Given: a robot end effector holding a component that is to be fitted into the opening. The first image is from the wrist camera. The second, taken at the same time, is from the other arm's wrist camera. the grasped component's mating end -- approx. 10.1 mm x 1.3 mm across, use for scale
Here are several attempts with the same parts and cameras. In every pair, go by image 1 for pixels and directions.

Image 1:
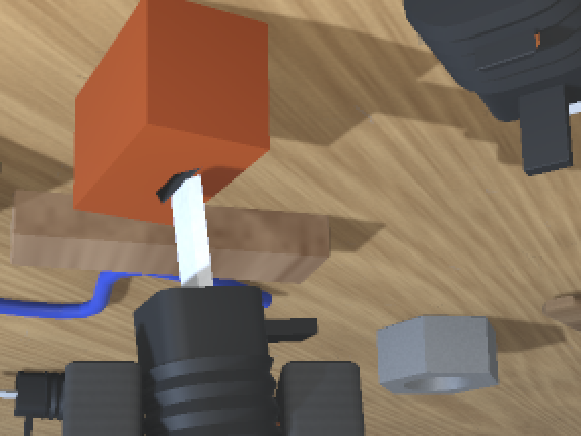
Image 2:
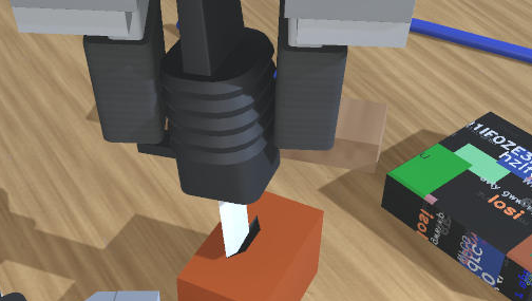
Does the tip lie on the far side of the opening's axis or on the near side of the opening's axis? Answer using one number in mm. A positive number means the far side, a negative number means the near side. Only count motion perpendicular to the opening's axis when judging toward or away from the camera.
-2.6

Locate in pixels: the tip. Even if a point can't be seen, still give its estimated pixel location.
(182, 188)

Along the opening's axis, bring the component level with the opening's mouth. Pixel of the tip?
(182, 177)

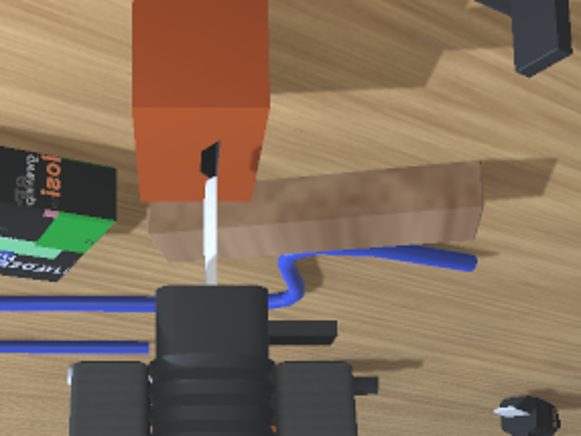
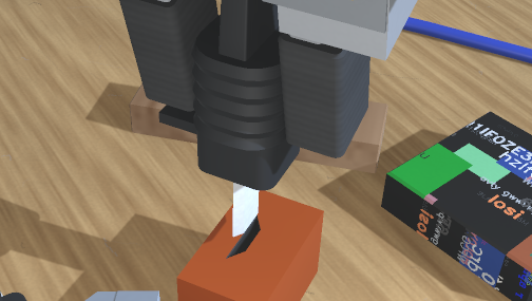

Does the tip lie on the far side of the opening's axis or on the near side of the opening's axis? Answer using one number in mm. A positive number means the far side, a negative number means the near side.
0.0

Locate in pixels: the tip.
(209, 190)

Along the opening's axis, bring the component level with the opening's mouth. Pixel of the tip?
(209, 162)

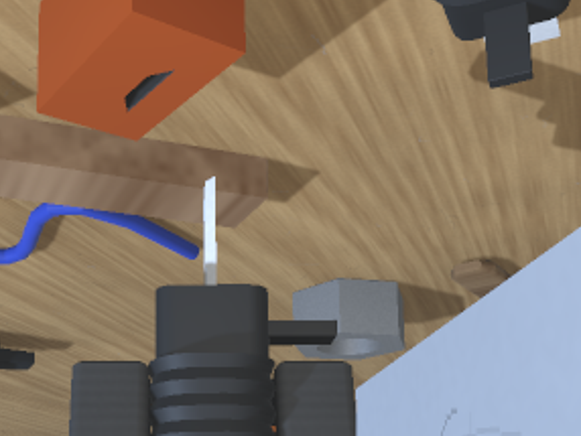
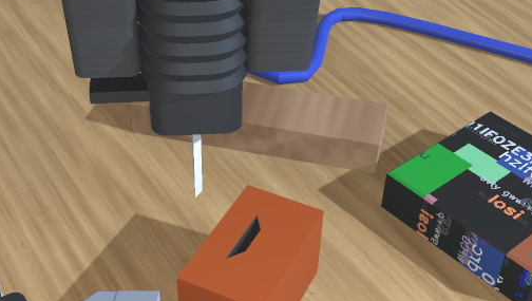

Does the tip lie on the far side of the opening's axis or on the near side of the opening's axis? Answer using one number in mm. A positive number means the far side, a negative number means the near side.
0.5

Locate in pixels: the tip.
(208, 190)

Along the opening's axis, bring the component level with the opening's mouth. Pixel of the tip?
(207, 91)

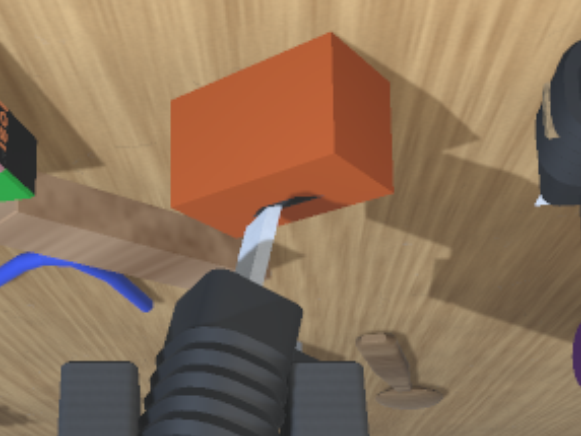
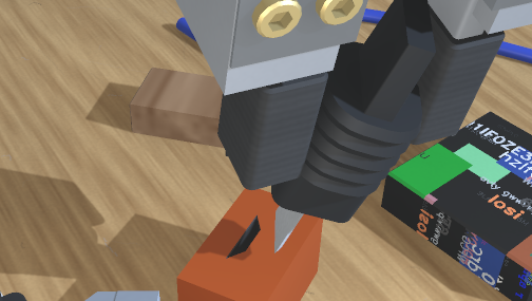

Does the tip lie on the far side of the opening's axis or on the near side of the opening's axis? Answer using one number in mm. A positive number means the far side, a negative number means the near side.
-5.6

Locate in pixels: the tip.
(260, 219)

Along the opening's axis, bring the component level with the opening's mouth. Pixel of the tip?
(260, 191)

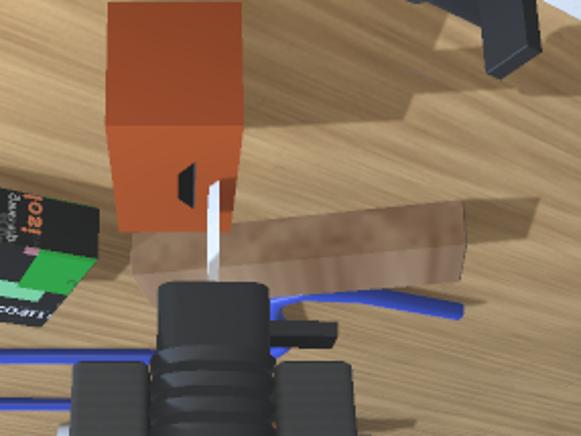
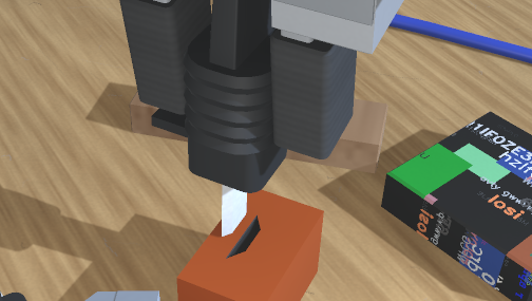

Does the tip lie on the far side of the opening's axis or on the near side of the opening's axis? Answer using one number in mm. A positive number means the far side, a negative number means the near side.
2.9

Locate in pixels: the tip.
(213, 197)

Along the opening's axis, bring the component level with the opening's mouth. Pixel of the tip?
(213, 196)
